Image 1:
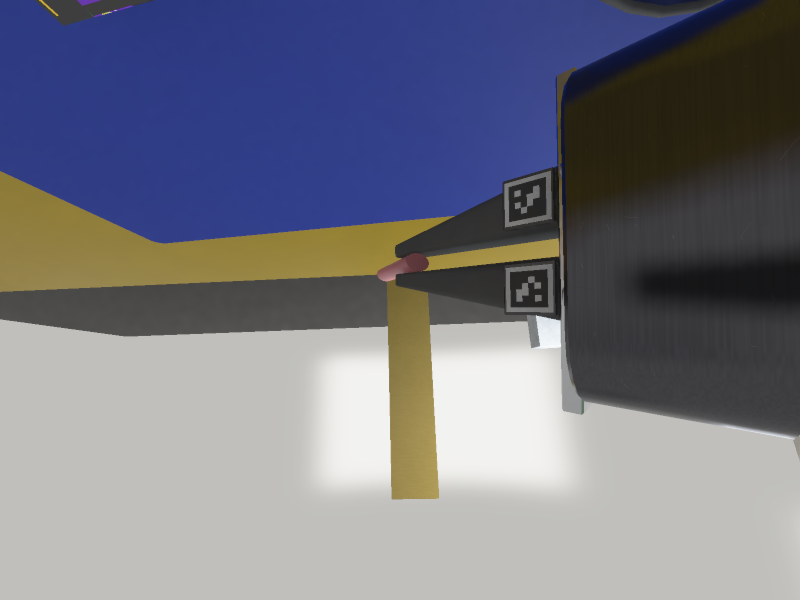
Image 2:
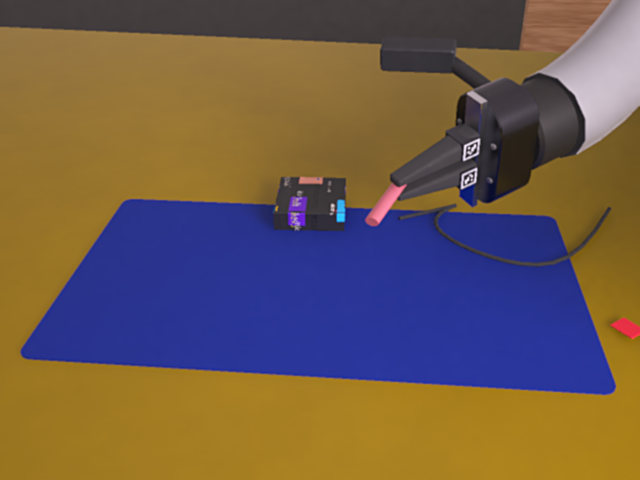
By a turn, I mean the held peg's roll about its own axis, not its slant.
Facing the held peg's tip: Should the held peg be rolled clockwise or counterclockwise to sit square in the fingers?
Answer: Clockwise
